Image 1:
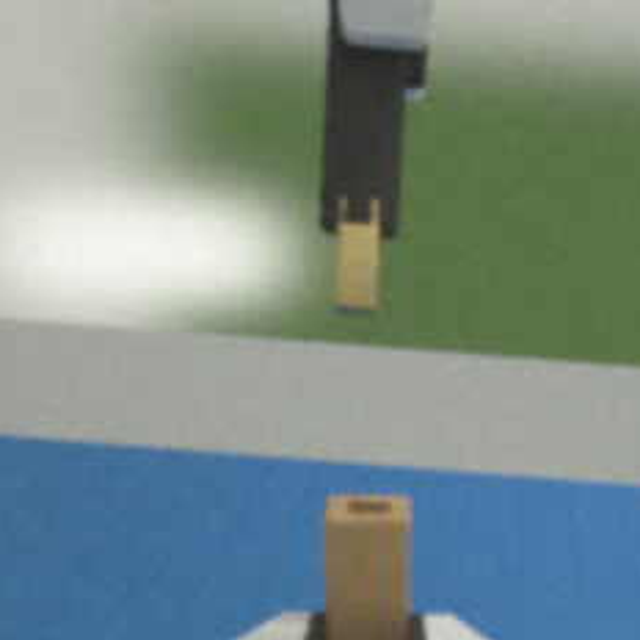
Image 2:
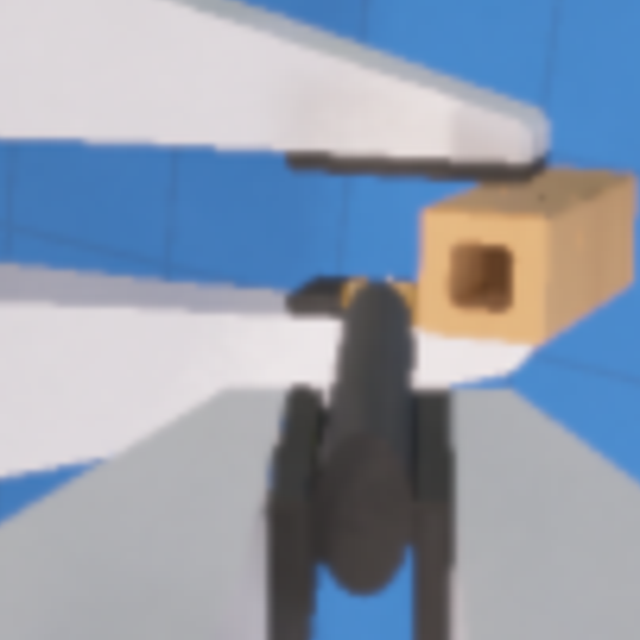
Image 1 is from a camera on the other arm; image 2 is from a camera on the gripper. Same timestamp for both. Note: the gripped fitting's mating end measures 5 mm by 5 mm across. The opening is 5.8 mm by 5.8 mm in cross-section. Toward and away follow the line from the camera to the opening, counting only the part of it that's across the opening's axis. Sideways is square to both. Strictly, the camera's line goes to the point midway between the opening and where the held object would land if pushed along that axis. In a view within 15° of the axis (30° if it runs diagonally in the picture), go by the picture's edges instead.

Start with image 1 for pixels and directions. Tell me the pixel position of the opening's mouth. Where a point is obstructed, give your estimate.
x=368, y=507
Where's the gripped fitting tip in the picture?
x=354, y=310
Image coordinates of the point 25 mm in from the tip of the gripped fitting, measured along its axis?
x=365, y=92
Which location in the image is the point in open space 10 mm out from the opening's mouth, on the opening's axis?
x=368, y=431
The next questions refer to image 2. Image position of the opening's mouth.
x=481, y=277
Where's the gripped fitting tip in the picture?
x=380, y=313
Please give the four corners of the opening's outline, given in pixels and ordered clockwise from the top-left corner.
x=449, y=240, x=515, y=246, x=513, y=314, x=447, y=308
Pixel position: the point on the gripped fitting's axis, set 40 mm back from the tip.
x=365, y=491
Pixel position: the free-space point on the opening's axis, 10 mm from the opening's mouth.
x=440, y=298
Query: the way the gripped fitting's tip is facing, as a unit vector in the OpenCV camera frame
[-0.05, -0.33, 0.94]
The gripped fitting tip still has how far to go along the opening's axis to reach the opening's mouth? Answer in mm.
24.4 mm
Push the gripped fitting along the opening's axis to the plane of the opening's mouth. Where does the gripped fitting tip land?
x=487, y=259
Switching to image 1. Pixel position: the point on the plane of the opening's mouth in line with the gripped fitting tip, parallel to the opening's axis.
x=356, y=505
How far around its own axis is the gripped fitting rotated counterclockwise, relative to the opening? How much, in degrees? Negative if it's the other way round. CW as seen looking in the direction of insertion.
0
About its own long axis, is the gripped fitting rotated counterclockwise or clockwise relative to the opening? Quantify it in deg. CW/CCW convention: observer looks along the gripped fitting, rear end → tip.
0 degrees
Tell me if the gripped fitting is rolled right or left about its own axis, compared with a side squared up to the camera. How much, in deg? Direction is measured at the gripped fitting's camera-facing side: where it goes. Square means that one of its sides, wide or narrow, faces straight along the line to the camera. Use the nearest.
Can't tell exactly from this view: probably between 23 degrees left and 9 degrees right. I'd look again from closer, or from another side.
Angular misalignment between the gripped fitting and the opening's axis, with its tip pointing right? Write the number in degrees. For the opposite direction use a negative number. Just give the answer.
-3
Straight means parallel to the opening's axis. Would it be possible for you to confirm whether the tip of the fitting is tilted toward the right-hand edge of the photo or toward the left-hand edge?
It is tilted toward the left-hand edge.
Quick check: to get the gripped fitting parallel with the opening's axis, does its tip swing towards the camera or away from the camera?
away
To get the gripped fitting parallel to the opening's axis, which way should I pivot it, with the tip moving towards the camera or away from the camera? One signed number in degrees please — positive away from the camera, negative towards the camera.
+20
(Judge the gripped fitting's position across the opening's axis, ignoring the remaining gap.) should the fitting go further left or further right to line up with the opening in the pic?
further right
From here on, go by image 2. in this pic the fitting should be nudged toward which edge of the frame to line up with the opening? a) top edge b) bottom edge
b
